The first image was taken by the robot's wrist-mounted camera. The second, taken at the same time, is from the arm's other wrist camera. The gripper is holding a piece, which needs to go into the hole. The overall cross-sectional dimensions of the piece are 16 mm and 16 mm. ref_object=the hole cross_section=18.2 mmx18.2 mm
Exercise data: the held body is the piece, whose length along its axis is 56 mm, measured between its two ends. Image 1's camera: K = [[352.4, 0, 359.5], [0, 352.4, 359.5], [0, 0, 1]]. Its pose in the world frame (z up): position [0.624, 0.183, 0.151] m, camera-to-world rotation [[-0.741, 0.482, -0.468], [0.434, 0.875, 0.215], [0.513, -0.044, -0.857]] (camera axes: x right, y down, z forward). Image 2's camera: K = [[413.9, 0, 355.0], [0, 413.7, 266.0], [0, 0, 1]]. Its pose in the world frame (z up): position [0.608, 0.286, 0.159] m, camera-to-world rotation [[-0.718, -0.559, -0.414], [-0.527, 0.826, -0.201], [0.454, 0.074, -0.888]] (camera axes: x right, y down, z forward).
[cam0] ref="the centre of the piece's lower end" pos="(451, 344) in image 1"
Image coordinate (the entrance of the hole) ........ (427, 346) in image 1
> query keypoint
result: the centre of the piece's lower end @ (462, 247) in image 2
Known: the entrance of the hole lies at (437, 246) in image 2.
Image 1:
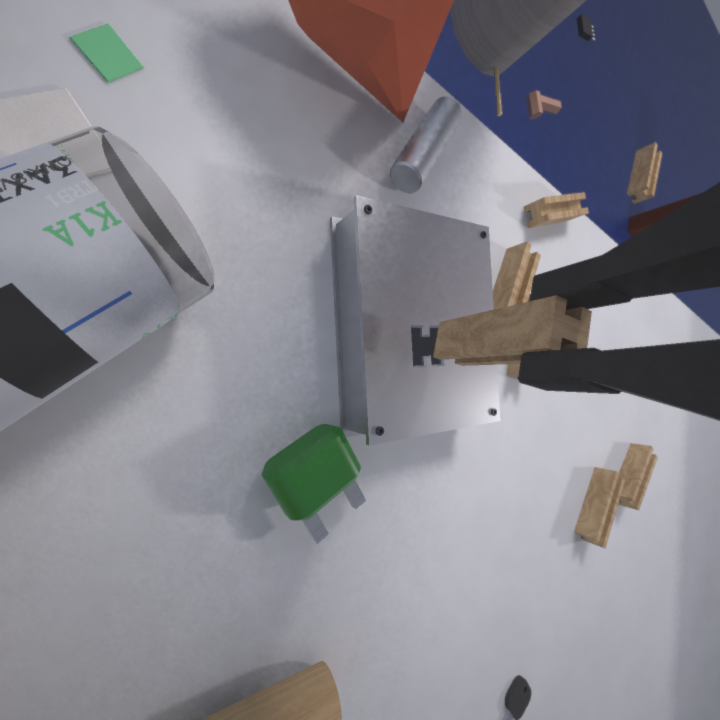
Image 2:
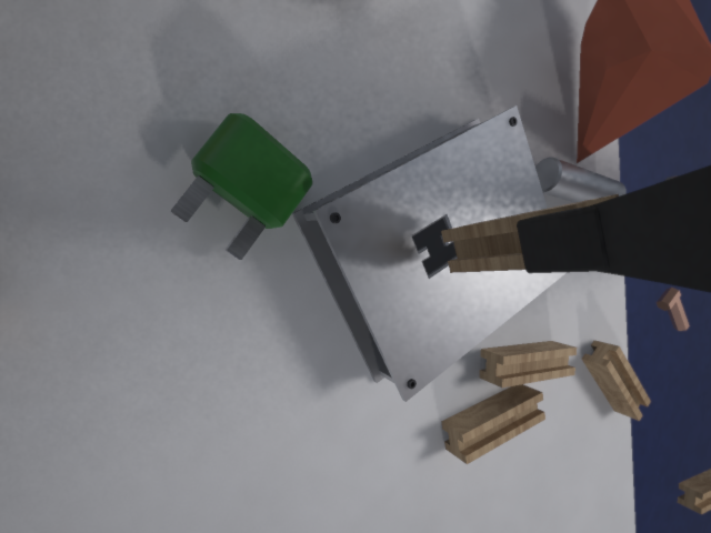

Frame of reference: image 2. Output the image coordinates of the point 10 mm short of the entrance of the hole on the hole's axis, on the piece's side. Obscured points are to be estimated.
(454, 247)
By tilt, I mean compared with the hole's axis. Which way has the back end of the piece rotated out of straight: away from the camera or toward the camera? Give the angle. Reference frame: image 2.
Toward the camera, 4°
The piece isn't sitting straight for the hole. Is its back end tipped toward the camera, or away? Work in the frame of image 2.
Toward
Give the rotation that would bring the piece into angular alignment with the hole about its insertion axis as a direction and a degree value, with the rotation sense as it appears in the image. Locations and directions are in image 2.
anticlockwise 16 deg
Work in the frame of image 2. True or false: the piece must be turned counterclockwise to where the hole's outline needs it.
True
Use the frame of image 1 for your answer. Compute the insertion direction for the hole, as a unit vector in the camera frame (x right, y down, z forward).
[-0.51, 0.04, 0.86]
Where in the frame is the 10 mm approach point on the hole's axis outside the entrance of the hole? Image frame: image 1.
(442, 344)
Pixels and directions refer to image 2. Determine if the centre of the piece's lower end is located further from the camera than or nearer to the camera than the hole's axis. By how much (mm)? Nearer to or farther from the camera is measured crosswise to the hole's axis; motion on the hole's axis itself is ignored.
0 mm
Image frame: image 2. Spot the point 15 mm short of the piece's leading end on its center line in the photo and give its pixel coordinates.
(490, 244)
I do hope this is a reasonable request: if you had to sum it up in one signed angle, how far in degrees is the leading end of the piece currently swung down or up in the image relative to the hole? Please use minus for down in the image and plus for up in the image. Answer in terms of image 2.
-6°
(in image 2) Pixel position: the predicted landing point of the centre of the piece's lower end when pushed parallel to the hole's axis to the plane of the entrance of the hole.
(437, 246)
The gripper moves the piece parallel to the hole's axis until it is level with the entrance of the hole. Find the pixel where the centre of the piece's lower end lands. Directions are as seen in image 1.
(427, 346)
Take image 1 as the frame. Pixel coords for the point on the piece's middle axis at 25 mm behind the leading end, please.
(493, 338)
